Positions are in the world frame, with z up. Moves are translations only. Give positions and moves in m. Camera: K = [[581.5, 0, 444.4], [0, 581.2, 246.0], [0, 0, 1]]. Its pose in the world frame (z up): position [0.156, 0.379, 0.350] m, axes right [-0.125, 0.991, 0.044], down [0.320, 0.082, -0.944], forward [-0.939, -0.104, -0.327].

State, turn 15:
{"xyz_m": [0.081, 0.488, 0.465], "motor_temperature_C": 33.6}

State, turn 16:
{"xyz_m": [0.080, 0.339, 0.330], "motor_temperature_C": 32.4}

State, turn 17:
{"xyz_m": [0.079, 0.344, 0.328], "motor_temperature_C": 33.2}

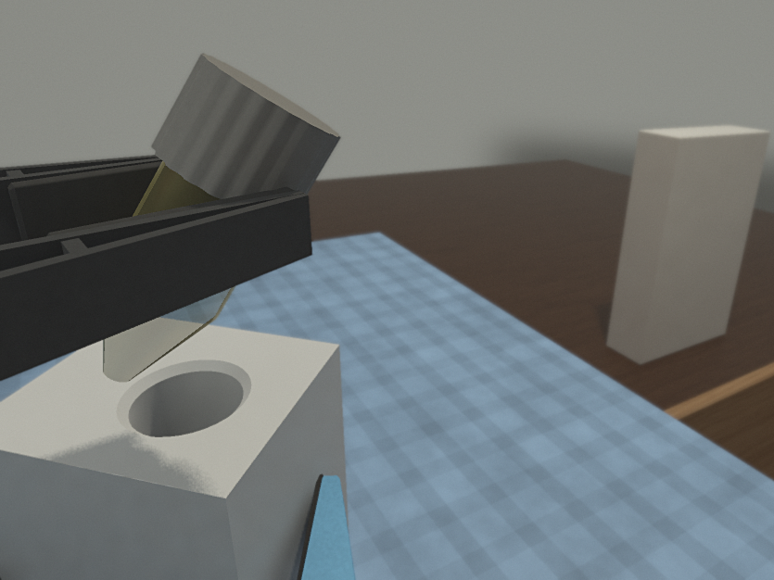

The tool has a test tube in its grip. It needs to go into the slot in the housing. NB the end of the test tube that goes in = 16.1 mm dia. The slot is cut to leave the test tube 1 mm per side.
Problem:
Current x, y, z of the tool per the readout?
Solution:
[0.079, 0.344, 0.328]

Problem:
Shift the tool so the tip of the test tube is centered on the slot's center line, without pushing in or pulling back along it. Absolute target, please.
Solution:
[0.068, 0.346, 0.329]

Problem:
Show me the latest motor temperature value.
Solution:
33.2 C
